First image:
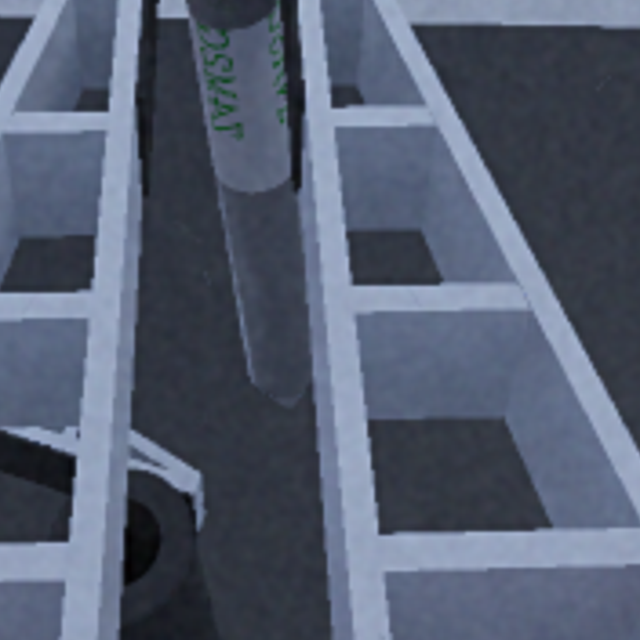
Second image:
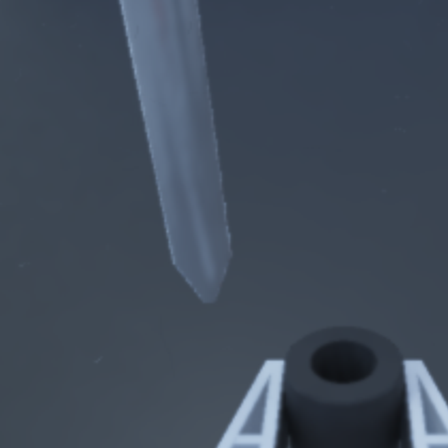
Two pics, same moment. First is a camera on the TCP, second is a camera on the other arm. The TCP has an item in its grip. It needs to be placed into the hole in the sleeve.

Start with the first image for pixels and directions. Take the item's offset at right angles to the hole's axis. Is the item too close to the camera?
No.
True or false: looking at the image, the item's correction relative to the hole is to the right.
False
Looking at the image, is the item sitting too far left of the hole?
No
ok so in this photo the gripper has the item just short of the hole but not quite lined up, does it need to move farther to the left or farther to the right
farther to the left
